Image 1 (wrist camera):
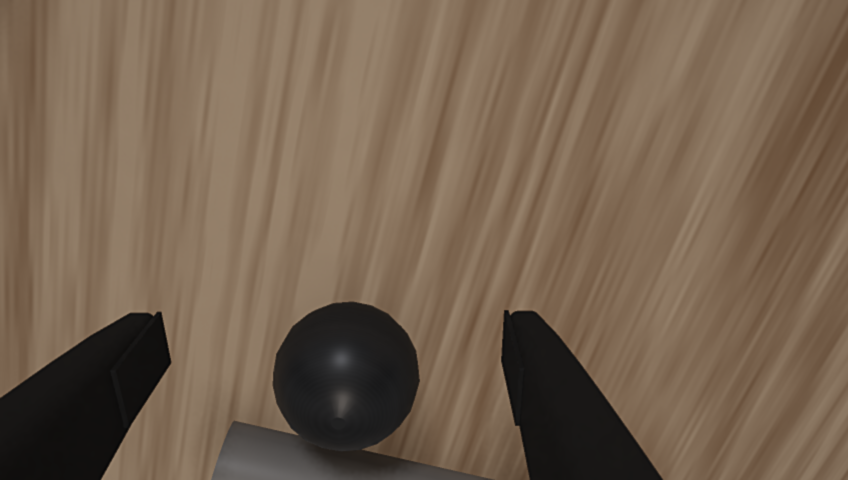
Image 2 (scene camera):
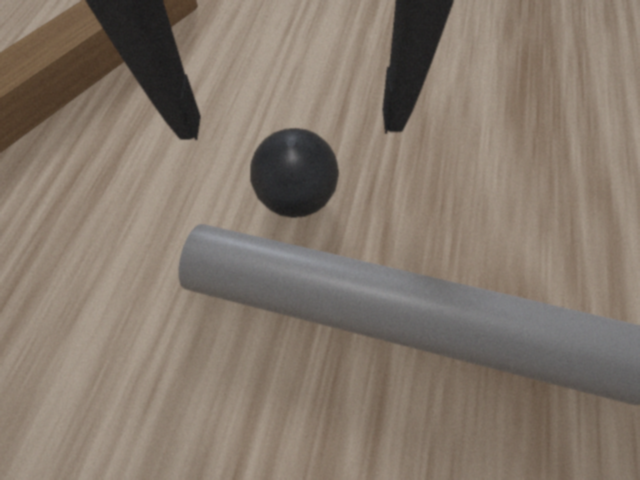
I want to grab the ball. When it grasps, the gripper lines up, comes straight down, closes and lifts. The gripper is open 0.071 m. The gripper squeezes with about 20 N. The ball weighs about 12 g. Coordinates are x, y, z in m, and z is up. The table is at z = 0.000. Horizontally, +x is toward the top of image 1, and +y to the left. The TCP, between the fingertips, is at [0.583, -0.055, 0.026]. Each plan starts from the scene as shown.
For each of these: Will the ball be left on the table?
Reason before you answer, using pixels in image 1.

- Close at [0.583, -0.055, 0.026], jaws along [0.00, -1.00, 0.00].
Open fingertips: [167, 337] and [502, 335]
Their height above the table: 0.026 m
Way in: clear.
The fingers overlap it by 0.005 m from their tips.
They meet a corner or a slope.
That's too steep for friction to hold.
Answer: Yes.

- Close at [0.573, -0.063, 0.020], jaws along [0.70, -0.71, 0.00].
Open fingertips: [274, 448] and [490, 261]
Their height above the table: 0.020 m
Way in: clear.
The fingers overlap it by 0.014 m from their tips.
Width at the pads: 0.032 m
Once gripped, the pads press on it about 10° from head-on.
Weight: about 12 g
Center of mass: [347, 374], 0.001 m horizontally from the middle of where it's gripped
The pads can hold that.
Answer: No.

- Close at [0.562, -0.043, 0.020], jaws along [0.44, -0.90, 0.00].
Open fingertips: [167, 454] and [428, 344]
Their height above the table: 0.020 m
Way in: clear.
The fingers overlap it by 0.014 m from their tips.
Width at the pads: 0.032 m
Once gripped, the pads press on it about 10° from head-on.
Weight: about 12 g
Center of mass: [347, 374], 0.001 m horizontally from the middle of where it's gripped
The pads can hold that.
Answer: No.
